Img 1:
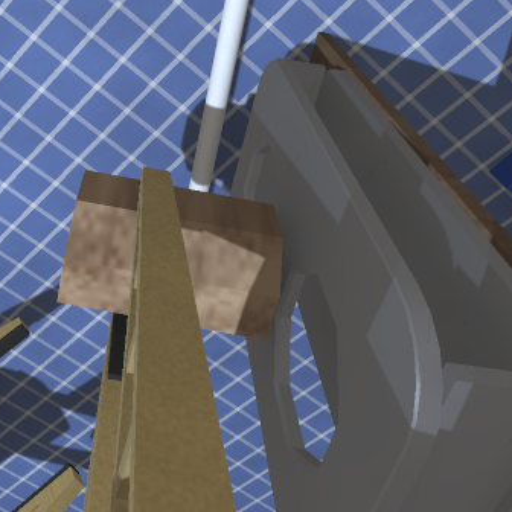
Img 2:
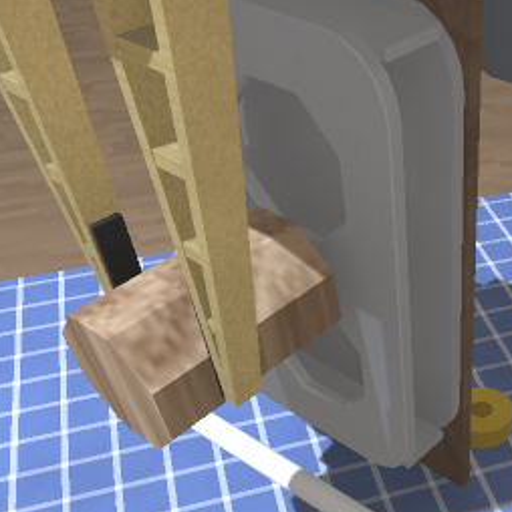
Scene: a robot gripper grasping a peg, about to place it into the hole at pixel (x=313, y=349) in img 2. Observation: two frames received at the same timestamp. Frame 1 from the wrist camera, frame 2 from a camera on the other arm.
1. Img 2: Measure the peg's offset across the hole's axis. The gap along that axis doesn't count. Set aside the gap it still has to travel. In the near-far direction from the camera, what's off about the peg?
It's too near the camera.
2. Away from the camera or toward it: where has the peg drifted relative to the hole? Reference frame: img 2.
Toward it
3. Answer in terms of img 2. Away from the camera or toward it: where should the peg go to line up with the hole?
Away from it
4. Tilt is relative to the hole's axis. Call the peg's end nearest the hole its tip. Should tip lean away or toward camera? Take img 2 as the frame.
away
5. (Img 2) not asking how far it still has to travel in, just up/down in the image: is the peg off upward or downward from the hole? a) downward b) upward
b
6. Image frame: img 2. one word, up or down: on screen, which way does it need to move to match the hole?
down
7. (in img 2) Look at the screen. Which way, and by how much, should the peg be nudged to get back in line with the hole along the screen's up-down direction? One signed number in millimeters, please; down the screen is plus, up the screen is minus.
+21.1 mm
